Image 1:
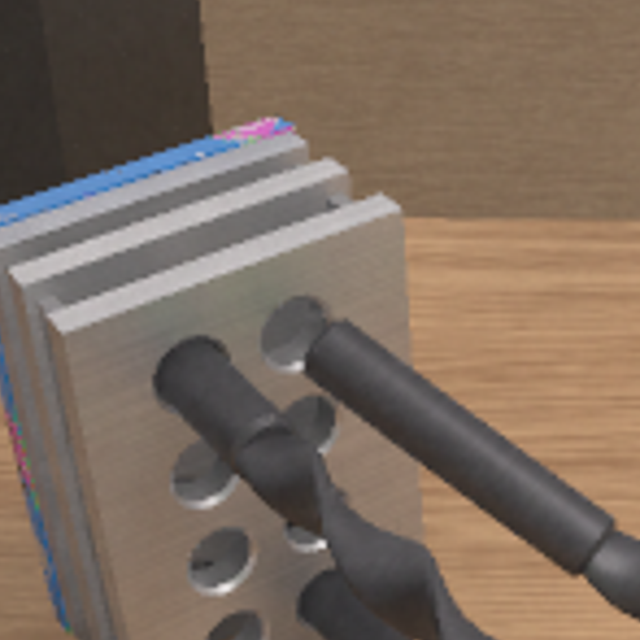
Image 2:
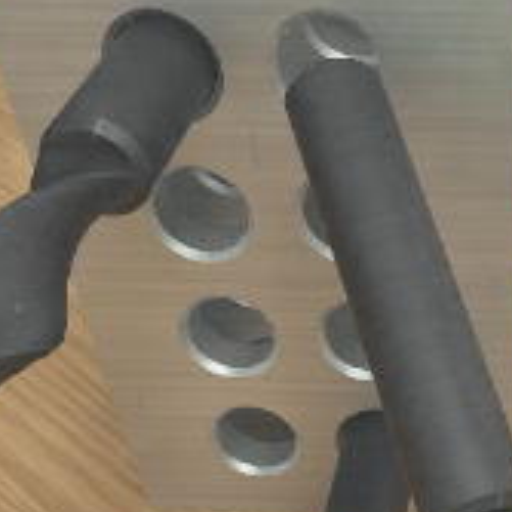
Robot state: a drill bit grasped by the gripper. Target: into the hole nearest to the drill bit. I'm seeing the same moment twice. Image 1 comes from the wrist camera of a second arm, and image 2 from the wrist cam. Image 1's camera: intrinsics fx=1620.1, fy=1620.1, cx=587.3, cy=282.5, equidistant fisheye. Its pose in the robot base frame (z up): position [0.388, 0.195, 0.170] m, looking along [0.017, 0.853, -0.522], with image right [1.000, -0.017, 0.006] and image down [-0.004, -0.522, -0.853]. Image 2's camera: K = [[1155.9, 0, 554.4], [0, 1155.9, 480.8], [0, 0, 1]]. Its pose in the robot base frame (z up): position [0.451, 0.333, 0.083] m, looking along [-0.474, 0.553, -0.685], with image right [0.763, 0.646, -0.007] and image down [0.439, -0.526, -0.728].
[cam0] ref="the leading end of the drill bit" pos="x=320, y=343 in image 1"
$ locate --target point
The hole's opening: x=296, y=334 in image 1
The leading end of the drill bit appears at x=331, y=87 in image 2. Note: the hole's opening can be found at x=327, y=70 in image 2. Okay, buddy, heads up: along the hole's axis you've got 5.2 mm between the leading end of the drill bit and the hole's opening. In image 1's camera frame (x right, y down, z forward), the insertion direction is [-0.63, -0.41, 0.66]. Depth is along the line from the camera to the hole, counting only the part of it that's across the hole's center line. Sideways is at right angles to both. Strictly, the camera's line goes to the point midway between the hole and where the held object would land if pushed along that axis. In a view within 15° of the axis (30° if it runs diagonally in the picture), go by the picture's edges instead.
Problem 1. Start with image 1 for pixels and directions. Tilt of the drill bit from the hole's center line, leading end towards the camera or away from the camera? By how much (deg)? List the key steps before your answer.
If it were straight, the drill bit would be seen about 42° from end-on
It's seen about 75° from end-on
Its back end leans 75 - 42 = 33° away from the camera, so its leading end points towards the camera
So: Towards, 33°

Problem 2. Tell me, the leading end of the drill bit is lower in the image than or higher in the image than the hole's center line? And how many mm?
Higher, 1.4 mm

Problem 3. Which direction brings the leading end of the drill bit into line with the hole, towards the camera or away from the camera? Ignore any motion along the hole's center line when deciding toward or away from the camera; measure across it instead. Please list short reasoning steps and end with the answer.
Image 1: leading end at x=320, y=343, hole at x=296, y=334
Image 2: leading end at x=331, y=87, hole at x=327, y=70
Let g be the gap along the axis, d the offset away from image 1's camera, and s the offset downward in image 1
s ≈ -1.4 mm
In image 1 it looks 3.9 mm out along the axis: 0.66 g + 0.75 d = 3.9
In image 2 it looks 1.2 mm across the axis (right is positive): 0.9 d - 0.43 s = 1.2
Solving: g = 5.2 mm, d = 0.7 mm
So: Towards
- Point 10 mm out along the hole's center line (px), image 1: x=328, y=361
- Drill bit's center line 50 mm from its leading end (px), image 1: x=567, y=528
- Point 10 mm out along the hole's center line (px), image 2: x=310, y=108
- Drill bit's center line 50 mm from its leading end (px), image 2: x=464, y=472
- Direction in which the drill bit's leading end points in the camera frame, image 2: [-0.33, -0.88, 0.34]
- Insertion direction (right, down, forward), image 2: [0.04, -0.69, 0.73]
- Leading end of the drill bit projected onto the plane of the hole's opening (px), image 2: x=339, y=68
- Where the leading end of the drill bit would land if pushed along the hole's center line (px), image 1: x=304, y=329

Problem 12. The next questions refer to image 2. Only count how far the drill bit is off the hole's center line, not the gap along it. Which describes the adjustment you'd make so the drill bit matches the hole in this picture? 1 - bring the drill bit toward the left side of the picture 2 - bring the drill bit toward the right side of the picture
1

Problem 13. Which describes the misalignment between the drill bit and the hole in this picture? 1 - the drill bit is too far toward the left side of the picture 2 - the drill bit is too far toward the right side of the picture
2
